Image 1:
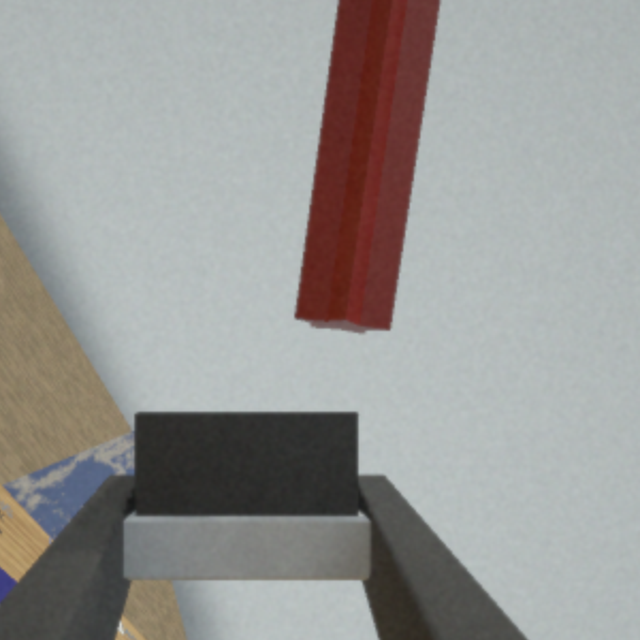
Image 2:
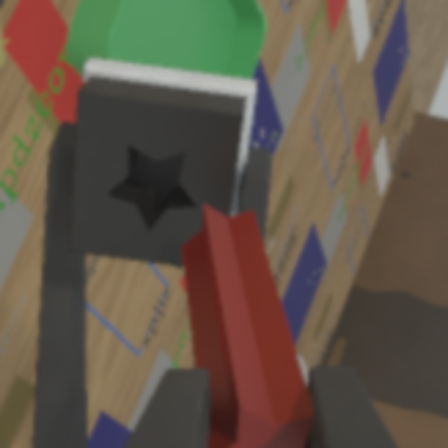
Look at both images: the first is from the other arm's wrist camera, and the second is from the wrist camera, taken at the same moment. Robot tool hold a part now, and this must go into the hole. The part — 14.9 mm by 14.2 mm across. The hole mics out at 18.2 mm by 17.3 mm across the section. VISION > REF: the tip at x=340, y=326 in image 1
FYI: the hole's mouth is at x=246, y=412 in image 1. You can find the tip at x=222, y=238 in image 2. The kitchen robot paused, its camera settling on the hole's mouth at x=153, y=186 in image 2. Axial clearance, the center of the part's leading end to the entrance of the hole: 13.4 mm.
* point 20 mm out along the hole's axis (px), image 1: x=245, y=288
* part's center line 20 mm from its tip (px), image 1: x=359, y=196
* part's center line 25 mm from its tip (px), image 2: x=235, y=298
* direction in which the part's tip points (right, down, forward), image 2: [-0.08, -0.50, 0.86]
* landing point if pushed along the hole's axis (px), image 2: x=226, y=214
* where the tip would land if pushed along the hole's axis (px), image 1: x=340, y=411
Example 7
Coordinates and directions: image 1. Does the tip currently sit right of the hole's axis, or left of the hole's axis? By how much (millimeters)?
15.1 mm right
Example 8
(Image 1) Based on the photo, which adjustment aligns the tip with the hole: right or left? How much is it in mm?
15.1 mm left
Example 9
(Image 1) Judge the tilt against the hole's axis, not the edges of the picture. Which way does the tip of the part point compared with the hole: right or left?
Left
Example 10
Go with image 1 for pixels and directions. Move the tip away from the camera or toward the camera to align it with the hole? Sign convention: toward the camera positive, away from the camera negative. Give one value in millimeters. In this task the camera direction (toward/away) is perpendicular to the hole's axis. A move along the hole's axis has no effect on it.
-2.7
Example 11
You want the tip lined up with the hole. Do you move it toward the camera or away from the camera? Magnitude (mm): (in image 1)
2.7 mm away
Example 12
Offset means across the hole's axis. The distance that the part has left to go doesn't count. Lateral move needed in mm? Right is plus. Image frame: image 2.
-15.3 mm
